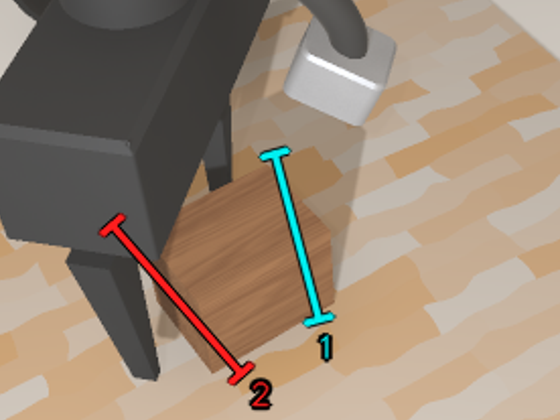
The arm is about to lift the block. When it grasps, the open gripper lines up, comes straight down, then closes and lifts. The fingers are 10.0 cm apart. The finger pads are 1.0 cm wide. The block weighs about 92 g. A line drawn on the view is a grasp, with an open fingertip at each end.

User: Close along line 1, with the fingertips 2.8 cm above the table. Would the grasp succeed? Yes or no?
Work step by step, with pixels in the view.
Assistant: Open fingertips: [274, 153] and [319, 319]
Way in: clear.
The fingers overlap it by 2.1 cm from their tips.
They meet a corner or a slope.
That's too steep for friction to hold.
Answer: No
